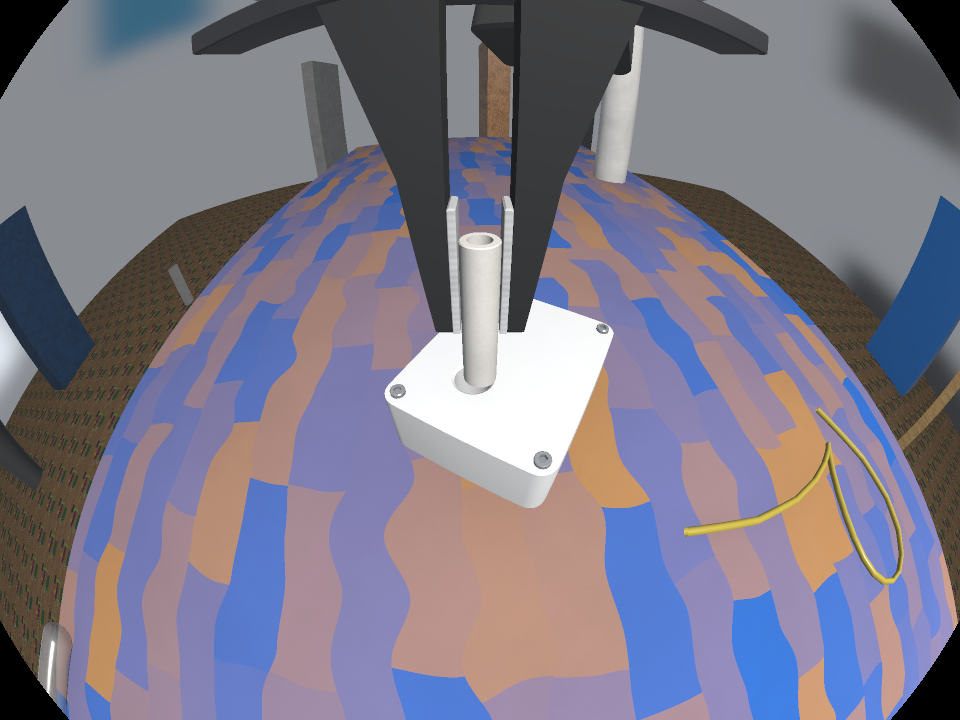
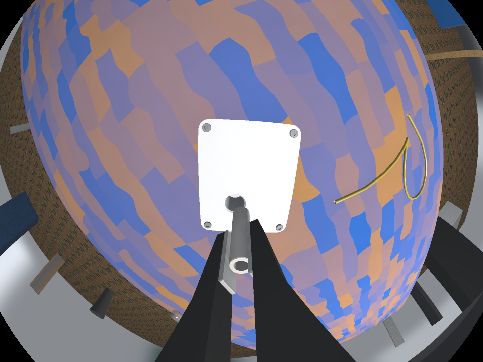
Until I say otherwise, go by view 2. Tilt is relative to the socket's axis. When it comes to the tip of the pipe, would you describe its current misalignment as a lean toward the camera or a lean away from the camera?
Away

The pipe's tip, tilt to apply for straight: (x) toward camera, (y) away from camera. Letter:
x

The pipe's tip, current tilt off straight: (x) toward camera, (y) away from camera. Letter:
y

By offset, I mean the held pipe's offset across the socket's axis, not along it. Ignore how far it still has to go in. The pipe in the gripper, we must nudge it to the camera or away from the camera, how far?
To the camera, 4.0 mm.

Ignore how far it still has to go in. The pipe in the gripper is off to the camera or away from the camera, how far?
Away from the camera, 4.0 mm.

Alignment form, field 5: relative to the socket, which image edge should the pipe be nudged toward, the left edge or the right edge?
Left edge

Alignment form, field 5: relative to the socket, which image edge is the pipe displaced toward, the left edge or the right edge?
Right edge

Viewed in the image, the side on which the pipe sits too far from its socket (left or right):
Right
